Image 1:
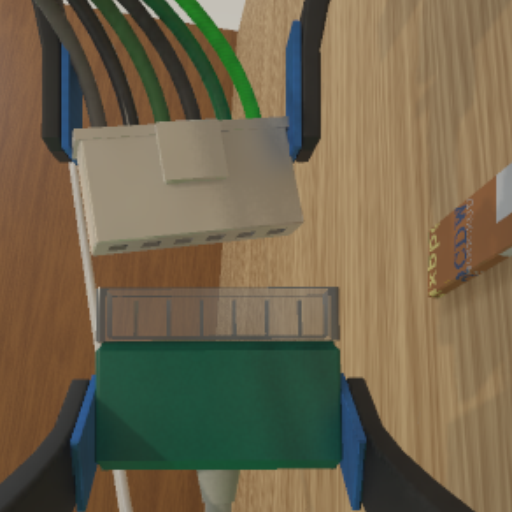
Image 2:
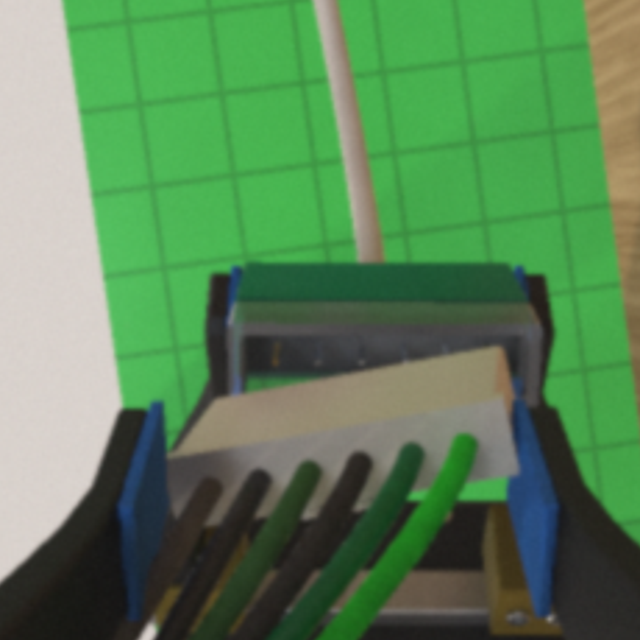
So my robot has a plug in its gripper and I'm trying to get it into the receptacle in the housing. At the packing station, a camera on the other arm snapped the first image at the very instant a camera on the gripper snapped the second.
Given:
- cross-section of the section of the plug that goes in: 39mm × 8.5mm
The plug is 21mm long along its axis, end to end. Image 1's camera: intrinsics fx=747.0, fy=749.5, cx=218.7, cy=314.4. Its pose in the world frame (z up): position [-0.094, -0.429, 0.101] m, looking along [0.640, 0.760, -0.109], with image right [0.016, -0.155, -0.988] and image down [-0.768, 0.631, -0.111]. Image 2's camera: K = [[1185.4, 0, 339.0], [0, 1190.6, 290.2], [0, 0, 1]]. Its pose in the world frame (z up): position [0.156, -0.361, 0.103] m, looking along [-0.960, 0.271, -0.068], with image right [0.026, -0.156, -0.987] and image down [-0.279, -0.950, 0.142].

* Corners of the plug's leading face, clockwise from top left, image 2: x=212, y=399, x=502, y=344, x=516, y=407, x=229, y=458
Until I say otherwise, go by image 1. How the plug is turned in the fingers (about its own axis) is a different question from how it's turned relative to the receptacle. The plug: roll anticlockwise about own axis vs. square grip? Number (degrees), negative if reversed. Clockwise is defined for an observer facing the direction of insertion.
14
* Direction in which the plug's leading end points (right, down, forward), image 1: [0.17, 0.97, -0.14]
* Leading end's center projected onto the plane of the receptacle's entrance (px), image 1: x=199, y=291
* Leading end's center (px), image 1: x=199, y=239
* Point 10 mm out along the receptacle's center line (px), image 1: x=217, y=238
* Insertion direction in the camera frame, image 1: [0.01, 0.99, -0.11]
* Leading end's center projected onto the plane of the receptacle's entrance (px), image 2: x=359, y=375
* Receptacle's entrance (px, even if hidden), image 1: x=217, y=292
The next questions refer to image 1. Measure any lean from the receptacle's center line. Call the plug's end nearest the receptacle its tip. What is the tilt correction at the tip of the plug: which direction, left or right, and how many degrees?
Left, 9°
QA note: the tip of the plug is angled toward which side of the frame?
Right
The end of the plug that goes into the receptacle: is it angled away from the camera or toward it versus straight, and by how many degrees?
Toward the camera, 2°
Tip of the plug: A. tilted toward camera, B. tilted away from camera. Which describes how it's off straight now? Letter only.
A
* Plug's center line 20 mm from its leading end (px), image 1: x=181, y=136
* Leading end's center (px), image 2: x=361, y=403
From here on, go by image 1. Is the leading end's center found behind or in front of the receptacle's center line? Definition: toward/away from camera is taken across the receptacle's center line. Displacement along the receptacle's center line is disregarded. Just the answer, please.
In front
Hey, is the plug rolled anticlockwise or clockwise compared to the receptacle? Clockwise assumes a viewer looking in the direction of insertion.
Anticlockwise
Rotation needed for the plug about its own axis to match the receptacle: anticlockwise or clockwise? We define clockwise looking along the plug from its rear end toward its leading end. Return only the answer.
Clockwise
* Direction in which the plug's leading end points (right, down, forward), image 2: [0.16, -0.26, 0.95]
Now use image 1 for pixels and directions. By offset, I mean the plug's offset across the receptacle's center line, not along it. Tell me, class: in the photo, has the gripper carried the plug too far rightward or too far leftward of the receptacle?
It has carried it too far leftward.
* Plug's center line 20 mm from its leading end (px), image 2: x=336, y=464
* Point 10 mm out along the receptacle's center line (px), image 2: x=387, y=394
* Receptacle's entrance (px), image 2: x=384, y=366
